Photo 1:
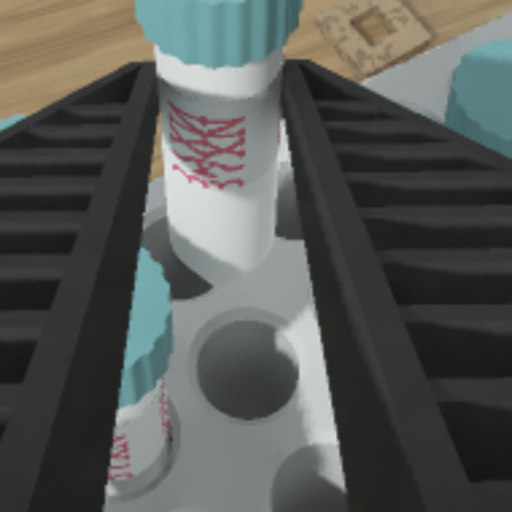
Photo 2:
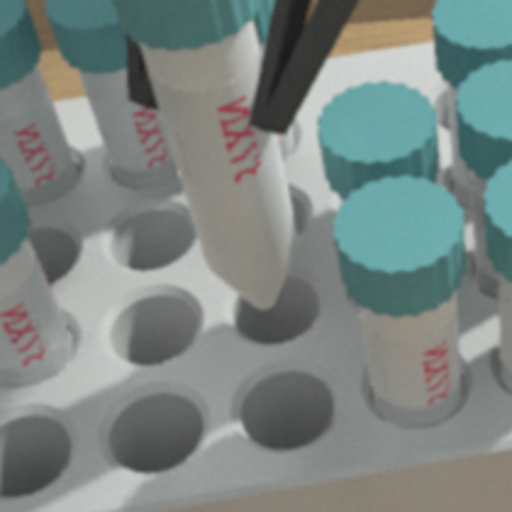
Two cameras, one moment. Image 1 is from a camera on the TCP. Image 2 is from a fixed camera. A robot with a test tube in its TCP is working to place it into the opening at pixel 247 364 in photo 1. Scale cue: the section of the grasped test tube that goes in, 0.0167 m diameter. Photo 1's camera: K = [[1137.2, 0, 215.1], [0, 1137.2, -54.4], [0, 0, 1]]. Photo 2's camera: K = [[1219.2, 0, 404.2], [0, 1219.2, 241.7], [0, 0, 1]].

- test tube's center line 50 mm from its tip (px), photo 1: [220, 91]
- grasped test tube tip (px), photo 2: [264, 300]
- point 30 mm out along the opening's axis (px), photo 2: [249, 199]
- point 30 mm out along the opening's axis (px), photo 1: [249, 274]
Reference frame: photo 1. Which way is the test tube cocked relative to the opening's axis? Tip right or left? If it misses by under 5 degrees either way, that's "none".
none
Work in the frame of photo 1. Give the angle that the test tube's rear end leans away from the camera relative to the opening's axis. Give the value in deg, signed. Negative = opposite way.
0
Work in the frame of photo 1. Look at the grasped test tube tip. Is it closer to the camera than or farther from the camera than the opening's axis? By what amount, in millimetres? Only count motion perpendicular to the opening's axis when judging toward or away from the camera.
farther, 8.8 mm
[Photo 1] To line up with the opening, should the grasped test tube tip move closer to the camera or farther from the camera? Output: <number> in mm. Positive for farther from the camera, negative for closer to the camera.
-8.8
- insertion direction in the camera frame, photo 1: [0.01, 0.71, 0.70]
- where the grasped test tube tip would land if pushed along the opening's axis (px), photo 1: [223, 315]
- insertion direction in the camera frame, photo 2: [0.07, 0.66, 0.74]
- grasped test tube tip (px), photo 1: [222, 277]
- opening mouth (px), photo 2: [274, 303]
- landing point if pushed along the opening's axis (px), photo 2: [275, 343]
